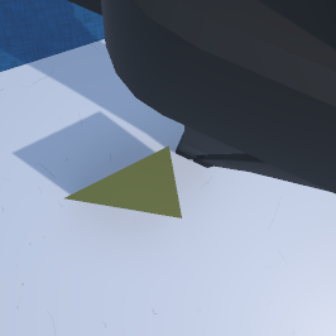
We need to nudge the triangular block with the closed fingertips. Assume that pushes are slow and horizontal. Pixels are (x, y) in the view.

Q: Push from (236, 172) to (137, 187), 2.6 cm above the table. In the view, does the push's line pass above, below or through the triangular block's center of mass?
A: Through it

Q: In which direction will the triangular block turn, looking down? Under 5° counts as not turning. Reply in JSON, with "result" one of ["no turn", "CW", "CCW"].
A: {"result": "no turn"}
